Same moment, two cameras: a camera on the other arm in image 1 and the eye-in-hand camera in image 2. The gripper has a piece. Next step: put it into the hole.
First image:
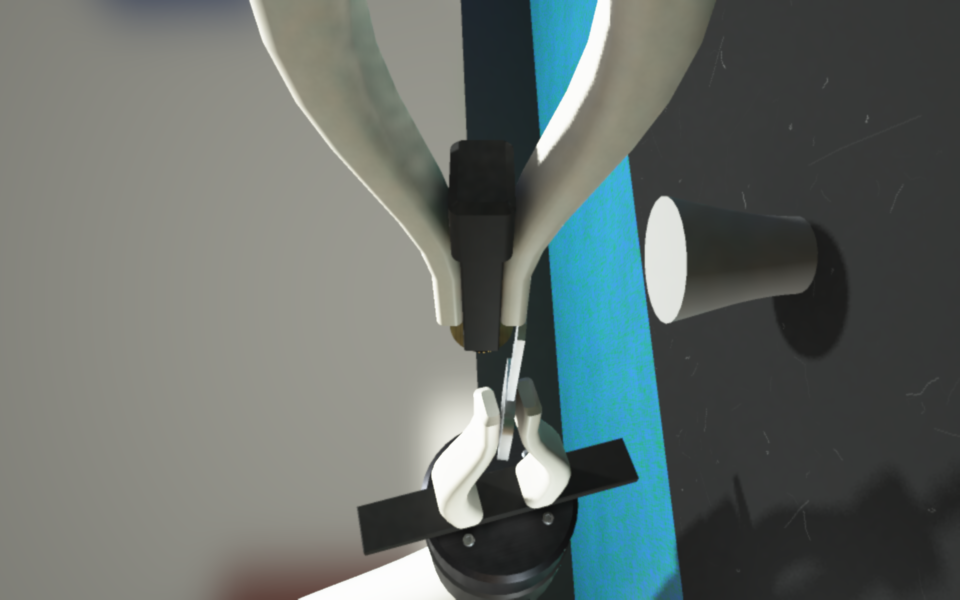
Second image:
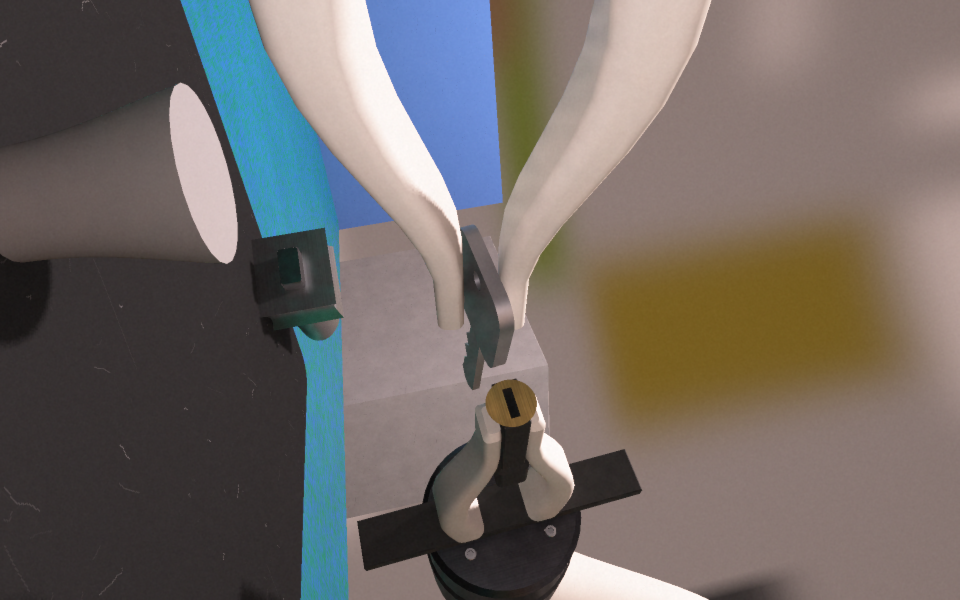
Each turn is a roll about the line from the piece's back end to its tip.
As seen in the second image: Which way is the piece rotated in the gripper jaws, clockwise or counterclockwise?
Counterclockwise
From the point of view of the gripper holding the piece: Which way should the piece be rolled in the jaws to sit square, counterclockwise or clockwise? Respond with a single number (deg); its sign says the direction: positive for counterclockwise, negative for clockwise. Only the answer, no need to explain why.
-20
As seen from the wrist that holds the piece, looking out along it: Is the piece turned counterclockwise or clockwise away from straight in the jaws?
Counterclockwise
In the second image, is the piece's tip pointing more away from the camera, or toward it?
Away
